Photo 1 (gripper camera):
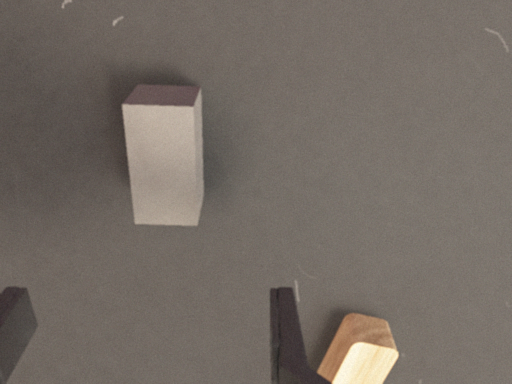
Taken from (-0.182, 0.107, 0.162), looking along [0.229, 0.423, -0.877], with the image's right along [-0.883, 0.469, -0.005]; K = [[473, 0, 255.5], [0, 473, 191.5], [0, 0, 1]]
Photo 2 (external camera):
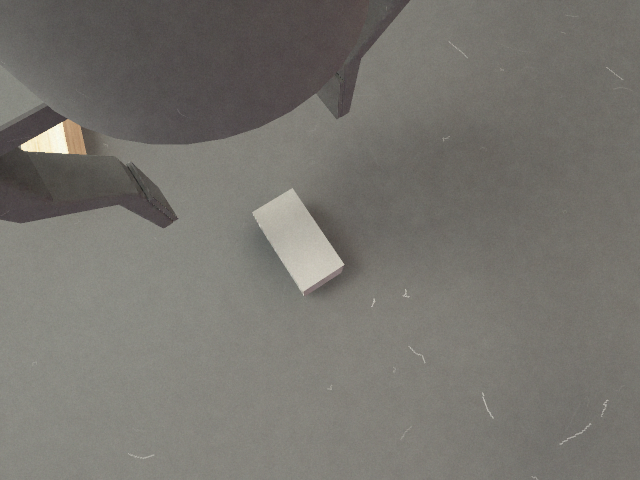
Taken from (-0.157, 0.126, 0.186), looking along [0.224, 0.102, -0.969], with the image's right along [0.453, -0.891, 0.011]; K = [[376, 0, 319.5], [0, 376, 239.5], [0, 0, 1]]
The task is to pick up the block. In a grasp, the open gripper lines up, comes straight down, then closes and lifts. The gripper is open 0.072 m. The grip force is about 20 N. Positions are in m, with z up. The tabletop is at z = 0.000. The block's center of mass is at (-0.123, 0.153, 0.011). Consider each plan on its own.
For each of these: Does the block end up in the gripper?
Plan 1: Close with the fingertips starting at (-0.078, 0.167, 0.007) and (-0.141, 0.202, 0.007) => No.
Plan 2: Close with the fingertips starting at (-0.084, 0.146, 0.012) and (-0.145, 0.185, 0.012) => Yes.
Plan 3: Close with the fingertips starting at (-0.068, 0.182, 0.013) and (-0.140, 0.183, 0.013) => No.
